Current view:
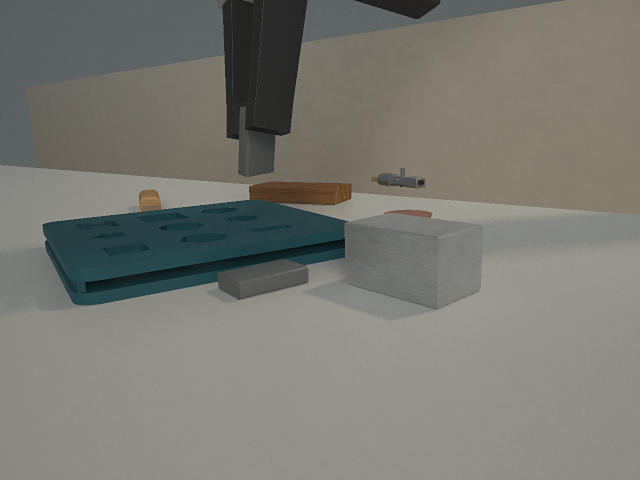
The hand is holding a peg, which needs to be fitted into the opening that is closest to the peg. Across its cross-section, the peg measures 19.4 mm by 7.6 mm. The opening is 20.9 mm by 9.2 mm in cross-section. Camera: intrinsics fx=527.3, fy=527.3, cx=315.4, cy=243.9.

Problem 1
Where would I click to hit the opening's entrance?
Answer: (271, 228)
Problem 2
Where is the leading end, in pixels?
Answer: (256, 172)
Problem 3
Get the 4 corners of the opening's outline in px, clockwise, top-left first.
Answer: (249, 229), (285, 224), (293, 226), (257, 232)
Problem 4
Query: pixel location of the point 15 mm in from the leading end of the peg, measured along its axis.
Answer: (257, 143)
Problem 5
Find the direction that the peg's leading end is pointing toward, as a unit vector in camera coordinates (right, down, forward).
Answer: [-0.08, 0.92, 0.38]
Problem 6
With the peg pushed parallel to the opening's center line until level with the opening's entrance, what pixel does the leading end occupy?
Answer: (259, 226)
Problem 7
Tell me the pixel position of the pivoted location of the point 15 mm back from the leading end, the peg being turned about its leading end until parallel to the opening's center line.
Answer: (254, 143)
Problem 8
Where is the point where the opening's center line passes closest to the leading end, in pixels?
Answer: (268, 173)
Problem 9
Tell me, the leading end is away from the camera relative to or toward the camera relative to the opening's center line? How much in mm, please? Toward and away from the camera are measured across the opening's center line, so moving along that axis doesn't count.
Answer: Hard to tell from this view: somewhere between 2 mm toward and 10 mm away. A closer look or another angle would help.
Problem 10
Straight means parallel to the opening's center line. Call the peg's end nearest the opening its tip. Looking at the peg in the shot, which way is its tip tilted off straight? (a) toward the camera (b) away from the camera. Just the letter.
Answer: b
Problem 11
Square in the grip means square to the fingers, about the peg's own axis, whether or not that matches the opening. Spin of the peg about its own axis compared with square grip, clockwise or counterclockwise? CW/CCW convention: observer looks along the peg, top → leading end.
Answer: Counterclockwise
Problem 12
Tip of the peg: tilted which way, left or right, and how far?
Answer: 5.4° to the left
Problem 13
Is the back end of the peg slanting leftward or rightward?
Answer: It slants rightward.
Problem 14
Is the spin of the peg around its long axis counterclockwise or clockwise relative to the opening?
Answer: Counterclockwise
